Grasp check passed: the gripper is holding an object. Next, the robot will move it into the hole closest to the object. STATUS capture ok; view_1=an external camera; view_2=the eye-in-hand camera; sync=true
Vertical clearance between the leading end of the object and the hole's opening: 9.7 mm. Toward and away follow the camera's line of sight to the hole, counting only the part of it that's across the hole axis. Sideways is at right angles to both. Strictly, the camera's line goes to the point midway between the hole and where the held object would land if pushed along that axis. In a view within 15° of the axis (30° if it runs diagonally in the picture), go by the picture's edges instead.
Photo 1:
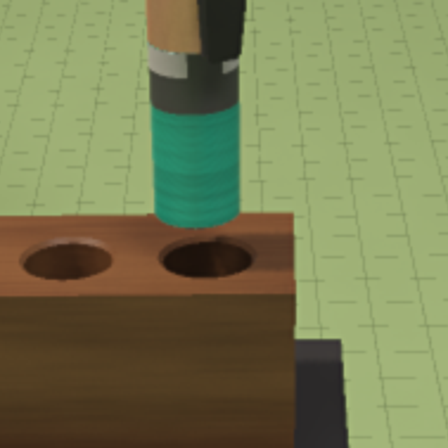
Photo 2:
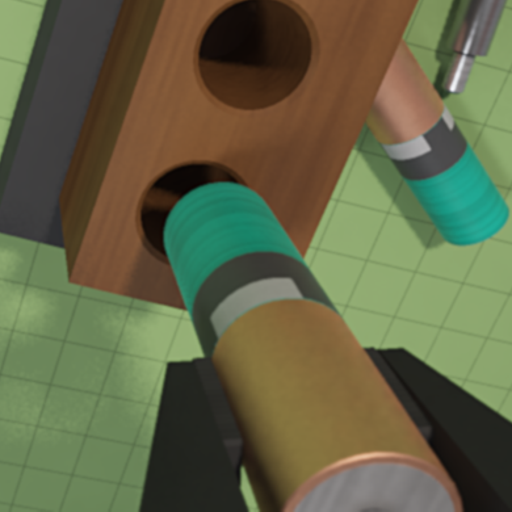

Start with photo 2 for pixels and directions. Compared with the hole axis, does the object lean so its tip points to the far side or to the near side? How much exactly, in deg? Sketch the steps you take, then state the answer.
Tip at [218, 232]
50 mm back along its center line: [317, 430]
If it were straight, that would be at [317, 430]
The difference has a component of 0.0 px to the far side
At about 7.16 px/mm, that's 0.0 / 7.16 = 0.0 mm
Its rear end leans asin(0.0 / 50) = 0° that way
Answer: 0°

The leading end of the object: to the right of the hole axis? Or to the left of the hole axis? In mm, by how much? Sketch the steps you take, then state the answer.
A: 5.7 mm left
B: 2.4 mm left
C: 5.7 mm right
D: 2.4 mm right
Tip at [218, 232], hole at [195, 215]
Gap along the axis ≈ 9.7 mm
Pushed straight in, it lands at [206, 208]
Its miss has a component of 13.4 px right
Scale that way ≈ 5.7 px/mm
Offset = 13.4 / 5.7 = 2.4 mm
Answer: D
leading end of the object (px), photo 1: [197, 211]
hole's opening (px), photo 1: [207, 256]
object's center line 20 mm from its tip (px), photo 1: [195, 120]
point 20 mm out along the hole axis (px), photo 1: [205, 167]
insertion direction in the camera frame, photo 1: [0.04, 0.81, 0.59]
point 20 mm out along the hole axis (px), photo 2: [220, 270]
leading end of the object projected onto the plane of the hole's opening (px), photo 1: [198, 253]
